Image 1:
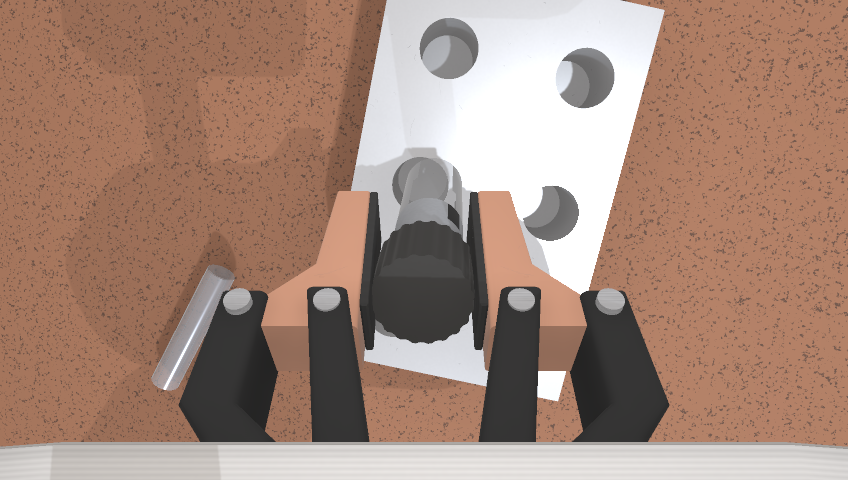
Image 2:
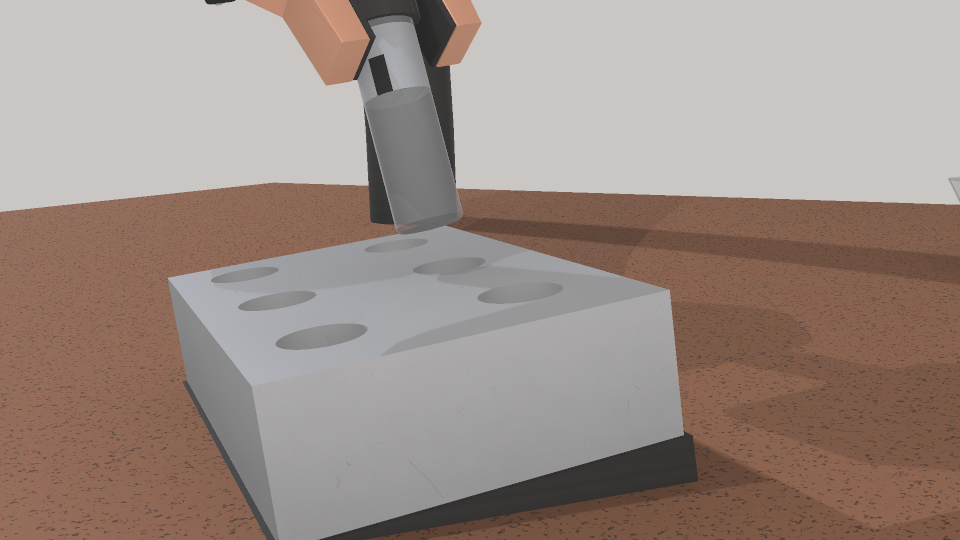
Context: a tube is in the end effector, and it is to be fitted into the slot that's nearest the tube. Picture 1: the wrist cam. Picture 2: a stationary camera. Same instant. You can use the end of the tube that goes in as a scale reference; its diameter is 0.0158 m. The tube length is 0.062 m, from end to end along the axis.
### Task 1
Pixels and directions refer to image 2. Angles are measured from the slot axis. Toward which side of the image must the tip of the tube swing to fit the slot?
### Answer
Left

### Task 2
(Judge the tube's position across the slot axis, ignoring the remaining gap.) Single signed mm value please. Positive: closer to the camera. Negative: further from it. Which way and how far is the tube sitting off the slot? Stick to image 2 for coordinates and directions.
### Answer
3.4

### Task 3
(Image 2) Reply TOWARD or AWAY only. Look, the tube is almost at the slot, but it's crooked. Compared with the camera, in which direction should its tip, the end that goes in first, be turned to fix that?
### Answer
AWAY

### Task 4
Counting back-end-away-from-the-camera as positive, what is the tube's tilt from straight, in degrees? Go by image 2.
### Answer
15 degrees

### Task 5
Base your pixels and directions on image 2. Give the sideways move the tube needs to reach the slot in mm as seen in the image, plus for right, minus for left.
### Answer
+3.0 mm
